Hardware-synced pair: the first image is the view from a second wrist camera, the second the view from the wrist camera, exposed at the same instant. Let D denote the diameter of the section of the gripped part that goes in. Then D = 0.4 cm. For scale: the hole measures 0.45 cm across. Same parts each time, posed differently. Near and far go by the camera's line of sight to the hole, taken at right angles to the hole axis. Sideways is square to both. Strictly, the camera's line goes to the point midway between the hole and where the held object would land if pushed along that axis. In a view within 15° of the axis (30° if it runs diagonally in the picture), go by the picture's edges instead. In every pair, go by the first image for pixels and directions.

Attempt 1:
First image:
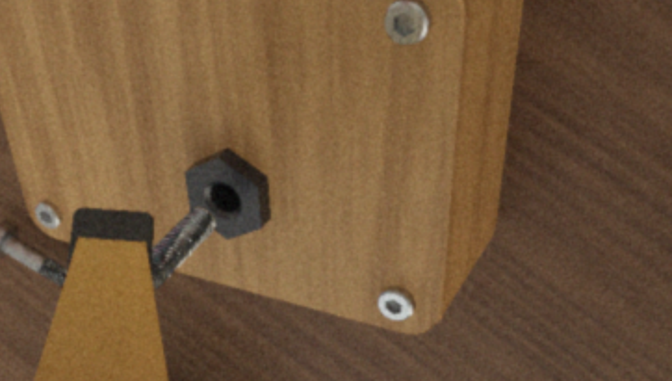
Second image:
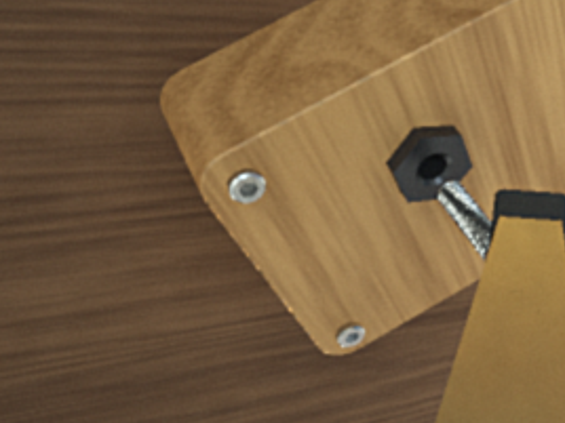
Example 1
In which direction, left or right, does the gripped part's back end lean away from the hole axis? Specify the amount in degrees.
left, 1°

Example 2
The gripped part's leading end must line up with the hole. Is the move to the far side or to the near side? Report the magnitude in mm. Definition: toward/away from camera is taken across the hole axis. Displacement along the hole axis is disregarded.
0 mm

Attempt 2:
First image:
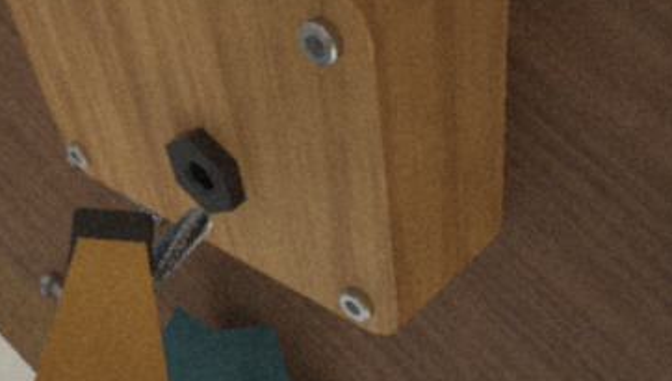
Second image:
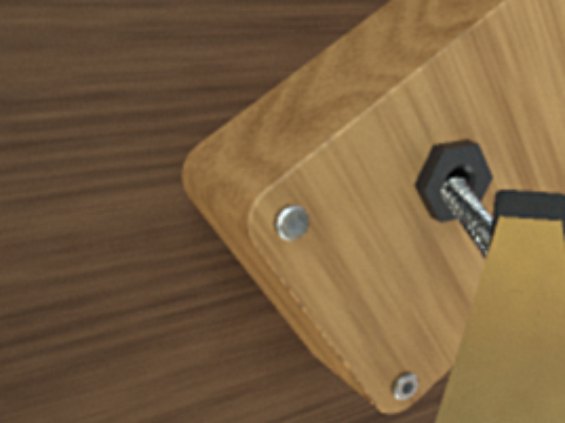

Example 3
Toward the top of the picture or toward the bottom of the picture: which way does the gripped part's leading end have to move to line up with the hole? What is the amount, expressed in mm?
up, 4 mm

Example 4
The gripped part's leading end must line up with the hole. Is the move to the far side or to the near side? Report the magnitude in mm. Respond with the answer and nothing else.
0 mm

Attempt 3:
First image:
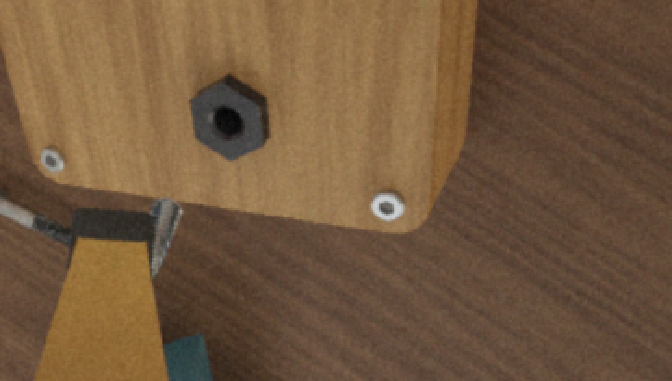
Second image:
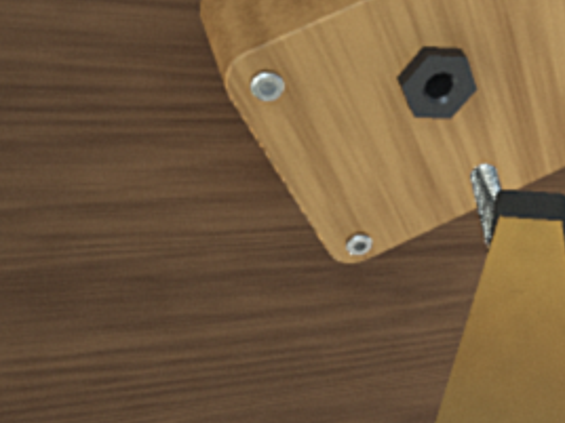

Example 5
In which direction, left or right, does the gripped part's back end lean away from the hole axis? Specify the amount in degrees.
right, 10°

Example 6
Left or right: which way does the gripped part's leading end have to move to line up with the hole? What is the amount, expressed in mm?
left, 1 mm

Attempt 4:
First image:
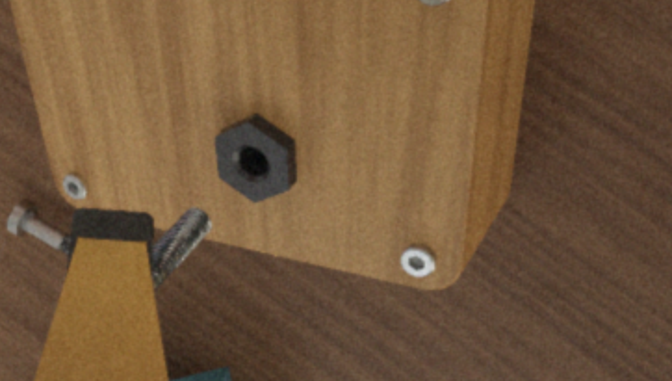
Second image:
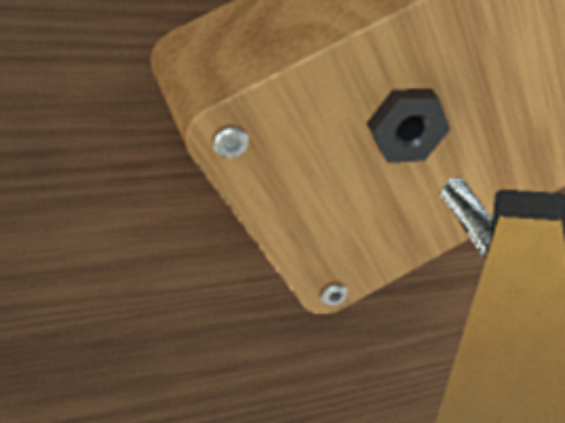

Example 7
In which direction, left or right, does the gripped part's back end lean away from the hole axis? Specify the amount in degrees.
0°

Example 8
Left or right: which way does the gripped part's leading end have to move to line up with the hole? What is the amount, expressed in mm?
0 mm

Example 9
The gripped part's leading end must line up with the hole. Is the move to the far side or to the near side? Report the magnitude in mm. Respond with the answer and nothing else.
0 mm

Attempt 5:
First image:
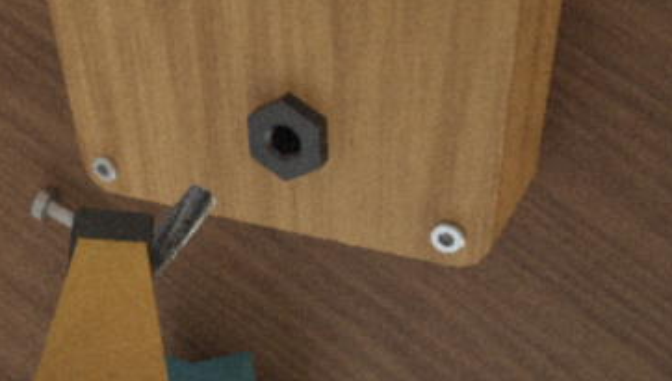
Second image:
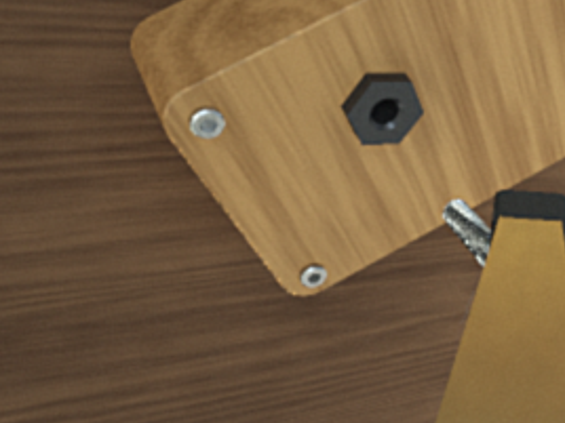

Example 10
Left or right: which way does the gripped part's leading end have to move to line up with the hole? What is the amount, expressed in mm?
right, 3 mm

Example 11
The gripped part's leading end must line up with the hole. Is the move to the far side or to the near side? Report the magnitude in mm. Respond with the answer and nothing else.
far side, 2 mm

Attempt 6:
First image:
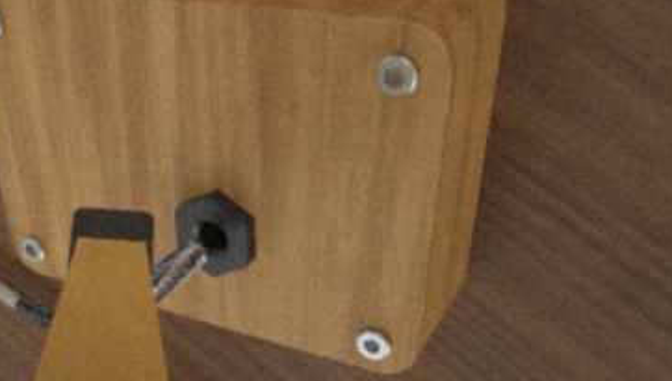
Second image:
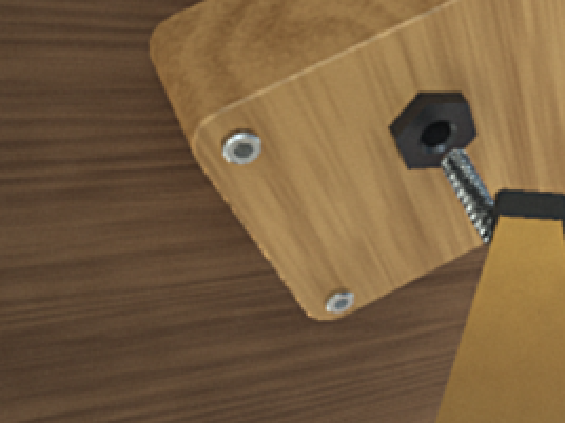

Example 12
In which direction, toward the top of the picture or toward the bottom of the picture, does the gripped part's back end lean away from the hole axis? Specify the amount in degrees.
up, 4°

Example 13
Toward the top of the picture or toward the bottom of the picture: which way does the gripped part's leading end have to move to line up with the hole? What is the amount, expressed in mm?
0 mm
